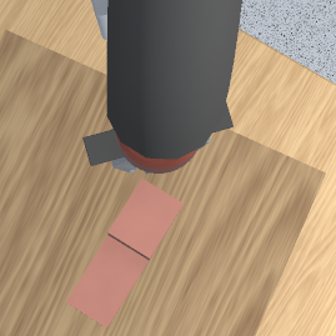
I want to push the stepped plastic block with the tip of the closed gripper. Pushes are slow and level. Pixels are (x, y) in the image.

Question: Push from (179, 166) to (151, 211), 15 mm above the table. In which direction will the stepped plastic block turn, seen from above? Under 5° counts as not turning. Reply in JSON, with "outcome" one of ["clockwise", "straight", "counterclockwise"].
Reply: {"outcome": "straight"}
